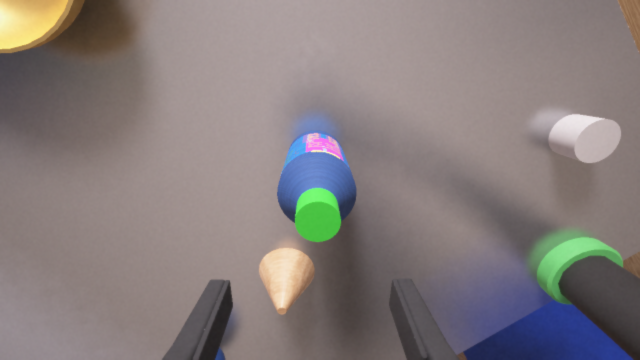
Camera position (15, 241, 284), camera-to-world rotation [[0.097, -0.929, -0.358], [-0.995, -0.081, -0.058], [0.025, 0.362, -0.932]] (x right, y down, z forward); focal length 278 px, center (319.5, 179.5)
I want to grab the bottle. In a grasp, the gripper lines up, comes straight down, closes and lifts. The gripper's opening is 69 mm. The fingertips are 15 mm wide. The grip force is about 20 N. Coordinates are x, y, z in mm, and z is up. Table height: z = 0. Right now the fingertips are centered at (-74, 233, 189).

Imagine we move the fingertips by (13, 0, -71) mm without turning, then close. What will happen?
It's held firmly, and lifts cleanly.
